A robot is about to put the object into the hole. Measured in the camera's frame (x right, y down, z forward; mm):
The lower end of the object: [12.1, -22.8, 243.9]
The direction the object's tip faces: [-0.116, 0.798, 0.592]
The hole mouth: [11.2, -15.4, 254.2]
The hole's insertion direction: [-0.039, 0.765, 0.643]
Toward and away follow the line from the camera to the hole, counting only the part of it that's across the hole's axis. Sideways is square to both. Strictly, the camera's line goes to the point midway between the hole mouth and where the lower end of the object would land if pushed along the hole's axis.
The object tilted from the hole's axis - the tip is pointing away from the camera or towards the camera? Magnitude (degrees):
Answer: towards, 4 degrees
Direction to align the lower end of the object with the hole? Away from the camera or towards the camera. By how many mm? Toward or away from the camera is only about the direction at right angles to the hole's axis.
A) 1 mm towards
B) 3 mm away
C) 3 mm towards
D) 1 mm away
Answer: B
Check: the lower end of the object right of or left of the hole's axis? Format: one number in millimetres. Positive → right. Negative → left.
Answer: 1
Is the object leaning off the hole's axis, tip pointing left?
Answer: yes
